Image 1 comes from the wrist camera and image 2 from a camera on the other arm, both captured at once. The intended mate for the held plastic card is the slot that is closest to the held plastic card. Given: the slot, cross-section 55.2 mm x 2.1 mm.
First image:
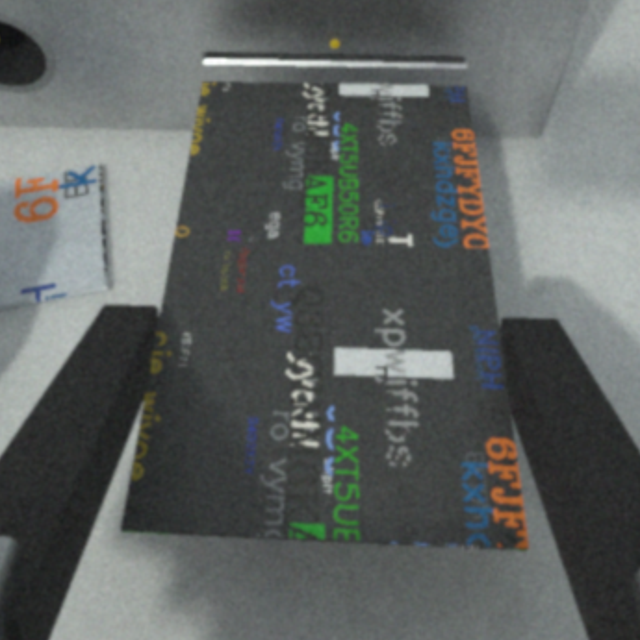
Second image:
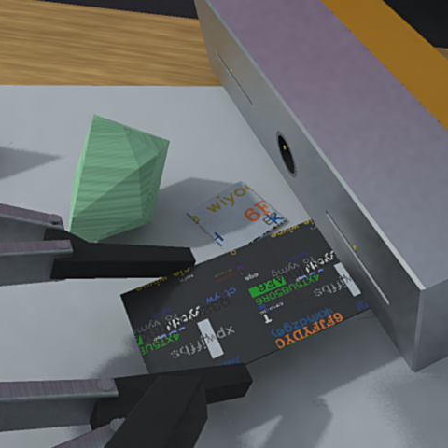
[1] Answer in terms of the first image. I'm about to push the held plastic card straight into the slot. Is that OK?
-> Yes. It's lined up and straight, so slide it straight in.
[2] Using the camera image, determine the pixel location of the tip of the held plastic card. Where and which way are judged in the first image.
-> (333, 84)
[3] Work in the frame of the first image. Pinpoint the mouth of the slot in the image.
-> (334, 59)
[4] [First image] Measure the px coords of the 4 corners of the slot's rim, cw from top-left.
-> (205, 53), (465, 58), (464, 65), (206, 61)
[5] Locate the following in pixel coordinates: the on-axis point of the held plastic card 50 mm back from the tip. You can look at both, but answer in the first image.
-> (328, 300)
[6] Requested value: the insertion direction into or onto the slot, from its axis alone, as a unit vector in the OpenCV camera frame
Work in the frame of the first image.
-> [0.05, -0.79, 0.61]
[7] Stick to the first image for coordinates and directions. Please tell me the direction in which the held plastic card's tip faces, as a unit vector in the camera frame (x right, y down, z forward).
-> [0.05, -0.79, 0.61]
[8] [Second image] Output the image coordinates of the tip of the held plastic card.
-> (339, 261)
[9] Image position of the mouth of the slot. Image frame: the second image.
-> (355, 254)
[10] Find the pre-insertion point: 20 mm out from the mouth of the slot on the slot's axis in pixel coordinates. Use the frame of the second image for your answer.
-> (312, 272)
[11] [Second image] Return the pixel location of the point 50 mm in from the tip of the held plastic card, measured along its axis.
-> (227, 308)
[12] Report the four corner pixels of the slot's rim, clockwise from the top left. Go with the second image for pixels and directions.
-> (326, 211), (387, 299), (387, 302), (326, 214)
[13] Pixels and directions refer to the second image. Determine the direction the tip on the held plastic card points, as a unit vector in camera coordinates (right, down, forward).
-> [0.88, -0.38, 0.27]
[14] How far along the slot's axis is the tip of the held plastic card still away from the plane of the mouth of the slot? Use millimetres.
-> 7.4 mm
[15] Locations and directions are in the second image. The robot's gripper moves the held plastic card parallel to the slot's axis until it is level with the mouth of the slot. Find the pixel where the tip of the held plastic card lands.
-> (355, 254)
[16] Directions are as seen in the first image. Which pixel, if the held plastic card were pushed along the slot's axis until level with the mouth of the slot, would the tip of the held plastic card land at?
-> (334, 59)
